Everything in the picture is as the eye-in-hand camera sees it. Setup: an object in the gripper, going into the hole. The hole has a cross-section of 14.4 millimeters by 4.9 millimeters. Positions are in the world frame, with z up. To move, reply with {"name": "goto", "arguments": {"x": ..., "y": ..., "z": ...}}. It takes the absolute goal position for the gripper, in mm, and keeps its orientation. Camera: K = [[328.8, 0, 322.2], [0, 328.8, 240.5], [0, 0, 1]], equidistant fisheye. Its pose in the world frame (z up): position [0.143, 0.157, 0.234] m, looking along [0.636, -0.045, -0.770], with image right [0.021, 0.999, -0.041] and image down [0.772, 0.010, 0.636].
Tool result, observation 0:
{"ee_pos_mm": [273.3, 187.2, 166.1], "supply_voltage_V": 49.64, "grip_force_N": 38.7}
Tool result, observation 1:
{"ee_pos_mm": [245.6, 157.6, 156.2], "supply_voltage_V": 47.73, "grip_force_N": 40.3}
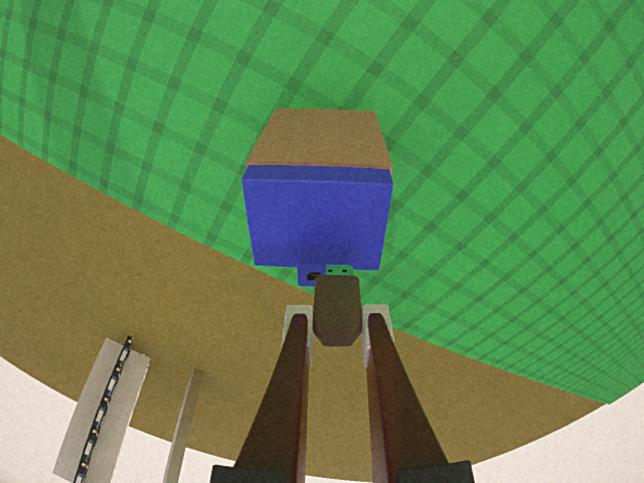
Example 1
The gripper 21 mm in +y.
{"name": "goto", "arguments": {"x": 245.6, "y": 178.6, "z": 156.2}}
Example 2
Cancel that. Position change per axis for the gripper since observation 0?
[-27.7, -29.6, -9.9]
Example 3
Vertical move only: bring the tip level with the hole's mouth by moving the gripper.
{"name": "goto", "arguments": {"x": 245.6, "y": 157.6, "z": 151.1}}
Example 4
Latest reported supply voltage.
47.73 V
